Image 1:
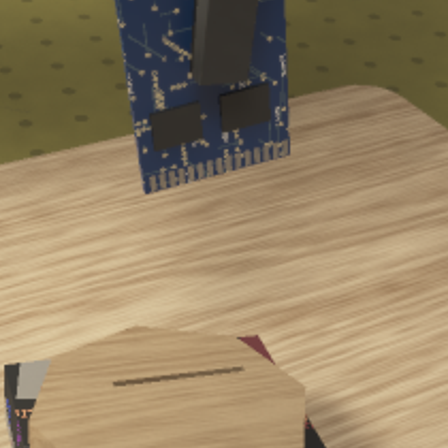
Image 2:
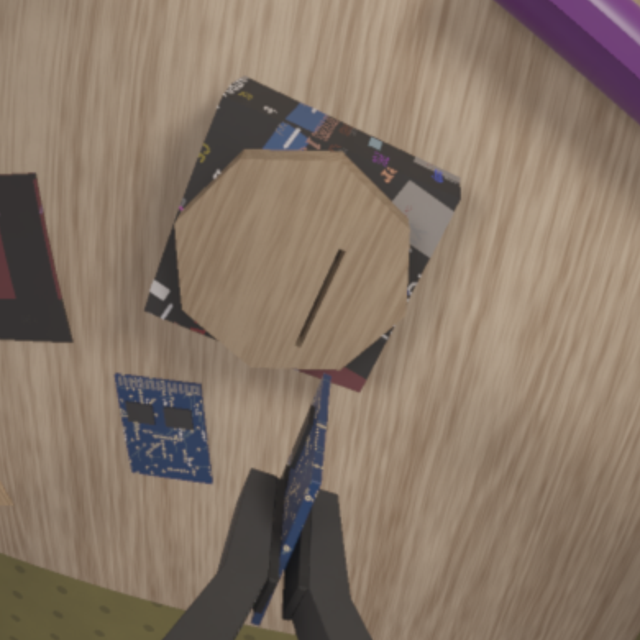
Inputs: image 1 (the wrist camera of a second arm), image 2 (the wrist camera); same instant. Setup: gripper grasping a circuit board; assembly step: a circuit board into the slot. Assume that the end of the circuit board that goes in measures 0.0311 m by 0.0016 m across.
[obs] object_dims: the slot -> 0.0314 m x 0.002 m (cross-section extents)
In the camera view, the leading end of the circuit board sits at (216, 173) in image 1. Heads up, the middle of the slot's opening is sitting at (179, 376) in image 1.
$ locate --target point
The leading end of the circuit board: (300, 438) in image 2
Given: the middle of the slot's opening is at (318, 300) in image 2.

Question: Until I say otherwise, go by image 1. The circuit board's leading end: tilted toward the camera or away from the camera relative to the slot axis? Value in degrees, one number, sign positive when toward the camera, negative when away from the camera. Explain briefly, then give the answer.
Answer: If it were straight, the circuit board would be seen about 65° from end-on
It's seen about 56° from end-on
Its rear end leans 65 - 56 = 9° toward the camera, so its leading end points away from the camera
So: -9

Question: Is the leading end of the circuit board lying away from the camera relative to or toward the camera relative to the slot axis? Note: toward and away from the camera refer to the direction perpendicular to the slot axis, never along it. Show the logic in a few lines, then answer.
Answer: Image 1: leading end at (216, 173), slot at (179, 376)
Image 2: leading end at (300, 438), slot at (318, 300)
Let g be the gap along the axis, d the offset away from image 1's camera, and s the offset to the right in image 1
s ≈ 4.7 mm
In image 1 it looks 42.0 mm out along the axis: 0.81 g + 0.59 d - 0.01 s = 42.0
In image 2 it looks -1.5 mm across the axis (right is positive): 0.81 d - 0.59 s = -1.5
Solving: g = 50.8 mm, d = 1.6 mm
So: away
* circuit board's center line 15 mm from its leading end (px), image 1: (210, 108)
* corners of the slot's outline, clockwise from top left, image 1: (112, 381), (242, 366), (245, 371), (114, 386)
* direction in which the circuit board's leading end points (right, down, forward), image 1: [0.16, 0.72, 0.68]
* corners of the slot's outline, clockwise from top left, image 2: (338, 248), (345, 251), (300, 348), (294, 345)
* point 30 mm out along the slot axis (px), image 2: (313, 364)
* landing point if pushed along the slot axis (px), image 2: (311, 314)
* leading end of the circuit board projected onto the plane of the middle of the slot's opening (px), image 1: (199, 374)

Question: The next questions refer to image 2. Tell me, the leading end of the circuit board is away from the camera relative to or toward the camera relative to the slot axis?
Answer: away
